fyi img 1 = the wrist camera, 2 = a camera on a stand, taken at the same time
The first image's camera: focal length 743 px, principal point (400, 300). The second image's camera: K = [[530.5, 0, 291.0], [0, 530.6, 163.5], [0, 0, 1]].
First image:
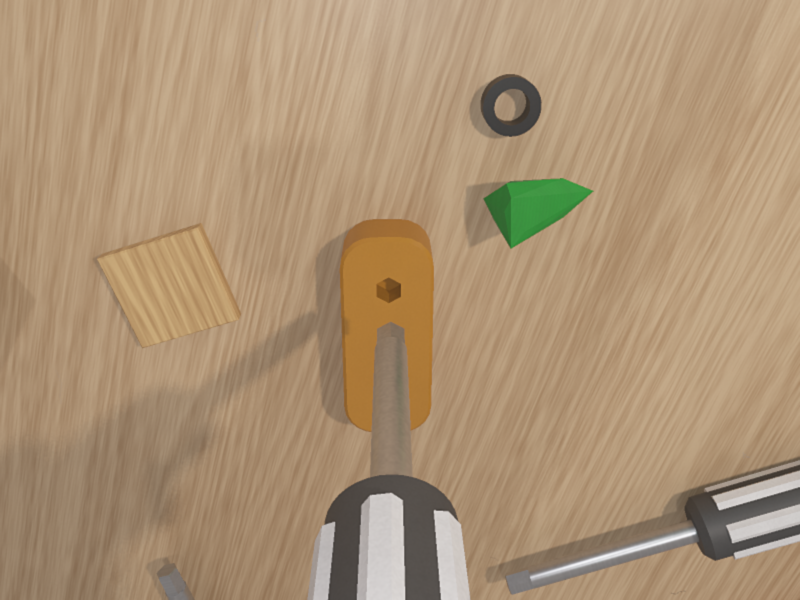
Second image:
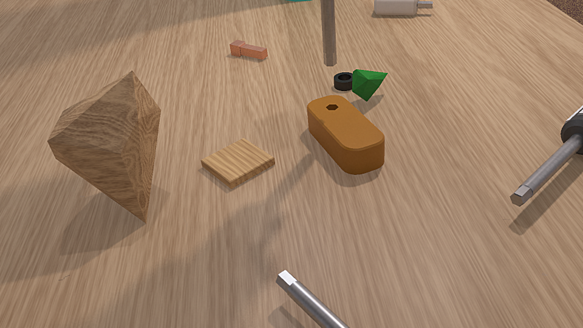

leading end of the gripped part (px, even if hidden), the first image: (390, 334)
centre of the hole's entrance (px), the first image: (388, 290)
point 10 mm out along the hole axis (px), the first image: (388, 302)
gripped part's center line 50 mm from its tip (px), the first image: (391, 435)
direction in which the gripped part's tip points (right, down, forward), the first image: [-0.01, -0.41, 0.91]
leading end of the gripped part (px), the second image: (330, 64)
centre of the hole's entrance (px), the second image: (332, 107)
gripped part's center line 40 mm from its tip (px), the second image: (327, 7)
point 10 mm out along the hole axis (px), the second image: (331, 95)
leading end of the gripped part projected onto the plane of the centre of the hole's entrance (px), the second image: (332, 106)
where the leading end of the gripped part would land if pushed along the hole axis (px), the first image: (390, 289)

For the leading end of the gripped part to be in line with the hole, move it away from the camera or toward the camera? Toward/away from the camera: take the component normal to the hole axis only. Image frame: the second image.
toward

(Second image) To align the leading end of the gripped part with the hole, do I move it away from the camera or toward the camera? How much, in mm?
toward, 0.7 mm

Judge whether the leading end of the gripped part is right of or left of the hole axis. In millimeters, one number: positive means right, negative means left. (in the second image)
0.3

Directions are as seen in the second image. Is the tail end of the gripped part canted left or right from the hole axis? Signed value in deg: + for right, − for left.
0.3
